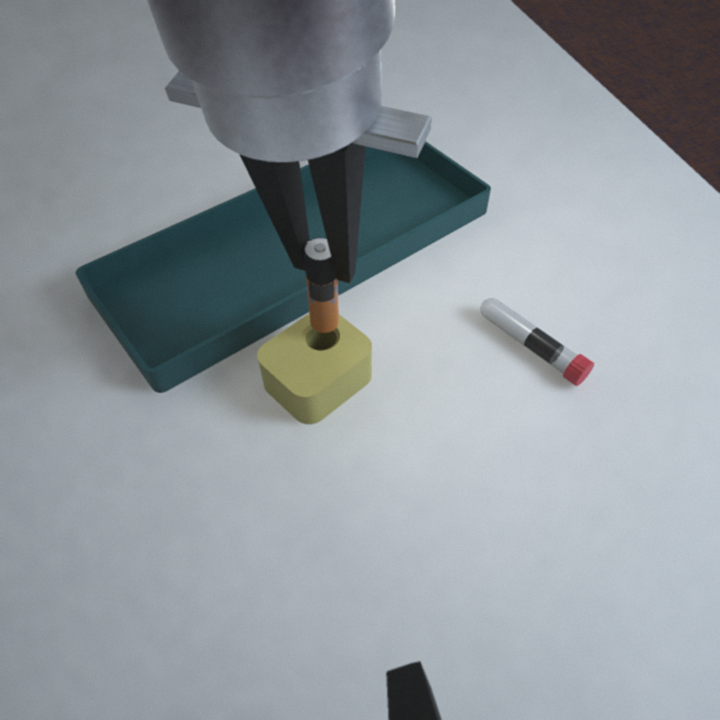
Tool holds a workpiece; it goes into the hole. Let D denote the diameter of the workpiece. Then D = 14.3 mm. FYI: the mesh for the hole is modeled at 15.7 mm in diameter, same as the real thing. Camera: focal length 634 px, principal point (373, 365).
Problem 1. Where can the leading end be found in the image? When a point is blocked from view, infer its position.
(324, 321)

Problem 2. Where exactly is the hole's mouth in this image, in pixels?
(320, 336)

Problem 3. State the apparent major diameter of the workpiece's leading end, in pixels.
29

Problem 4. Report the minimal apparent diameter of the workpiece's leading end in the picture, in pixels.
22

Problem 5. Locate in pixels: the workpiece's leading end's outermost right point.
(339, 320)

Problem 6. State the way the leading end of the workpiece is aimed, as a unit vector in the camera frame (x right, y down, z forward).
[-0.02, 0.57, 0.82]

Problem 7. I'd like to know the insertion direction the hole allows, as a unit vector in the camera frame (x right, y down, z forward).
[0.00, 0.61, 0.79]

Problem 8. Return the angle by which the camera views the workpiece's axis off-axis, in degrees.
39

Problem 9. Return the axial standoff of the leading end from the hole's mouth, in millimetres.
5.3

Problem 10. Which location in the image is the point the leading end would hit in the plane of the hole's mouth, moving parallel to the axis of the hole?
(325, 328)

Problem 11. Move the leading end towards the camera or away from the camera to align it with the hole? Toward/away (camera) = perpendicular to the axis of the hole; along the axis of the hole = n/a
towards

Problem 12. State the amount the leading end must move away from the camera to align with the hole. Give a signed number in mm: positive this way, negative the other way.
-4.5

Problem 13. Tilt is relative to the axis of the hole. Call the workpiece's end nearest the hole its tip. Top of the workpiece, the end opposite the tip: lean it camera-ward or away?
Away

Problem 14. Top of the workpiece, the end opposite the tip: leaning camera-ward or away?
Camera-ward
